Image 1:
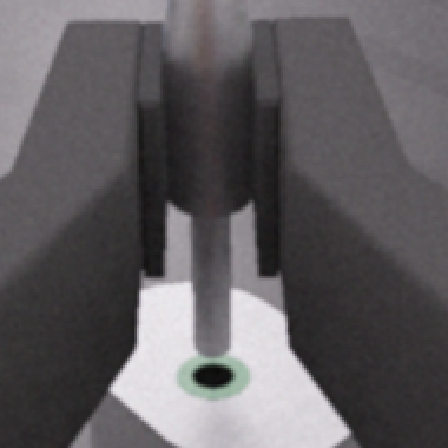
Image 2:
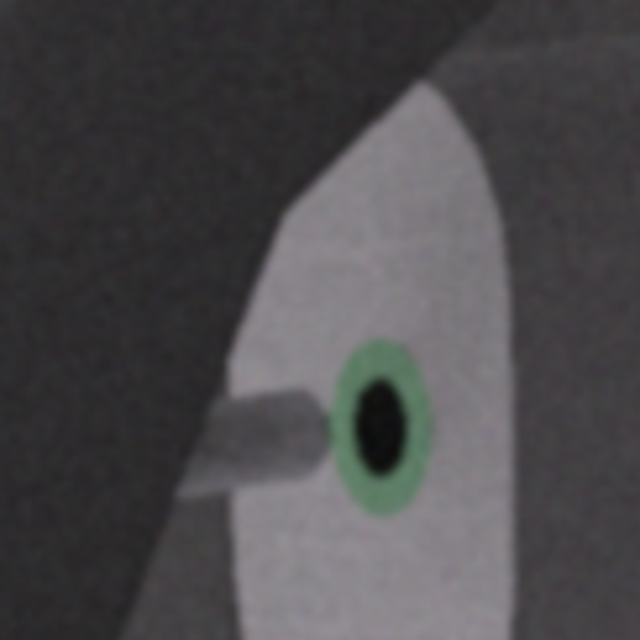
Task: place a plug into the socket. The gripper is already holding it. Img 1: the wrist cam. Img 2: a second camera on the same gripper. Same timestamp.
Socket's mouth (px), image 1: (213, 376)
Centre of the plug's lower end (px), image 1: (212, 350)
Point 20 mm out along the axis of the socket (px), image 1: (210, 206)
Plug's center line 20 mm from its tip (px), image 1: (209, 177)
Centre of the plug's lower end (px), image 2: (314, 432)
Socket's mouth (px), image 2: (380, 428)
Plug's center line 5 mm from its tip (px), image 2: (211, 445)
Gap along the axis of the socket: 3.3 mm
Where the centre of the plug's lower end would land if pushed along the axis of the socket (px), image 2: (382, 424)
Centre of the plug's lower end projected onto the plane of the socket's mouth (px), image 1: (213, 377)
